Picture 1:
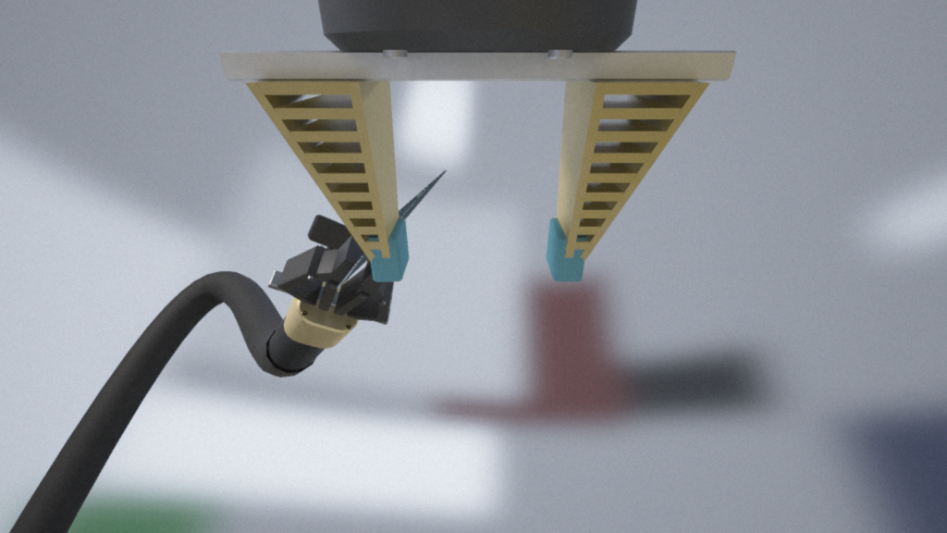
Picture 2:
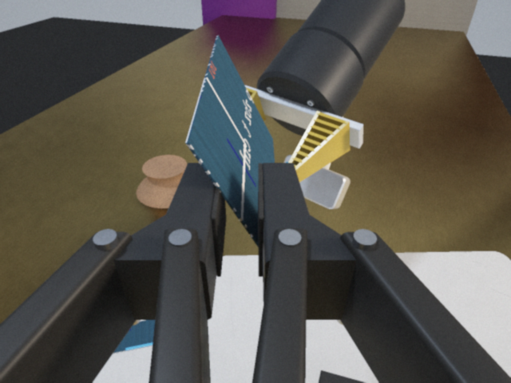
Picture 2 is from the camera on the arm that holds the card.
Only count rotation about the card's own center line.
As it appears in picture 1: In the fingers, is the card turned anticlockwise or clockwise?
Clockwise
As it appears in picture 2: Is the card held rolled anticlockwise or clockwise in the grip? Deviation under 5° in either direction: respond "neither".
Anticlockwise
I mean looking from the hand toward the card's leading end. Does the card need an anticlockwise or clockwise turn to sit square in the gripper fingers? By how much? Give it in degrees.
26.1° clockwise
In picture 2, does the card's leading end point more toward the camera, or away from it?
Away
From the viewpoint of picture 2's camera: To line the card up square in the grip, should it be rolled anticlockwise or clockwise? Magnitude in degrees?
26.1° clockwise
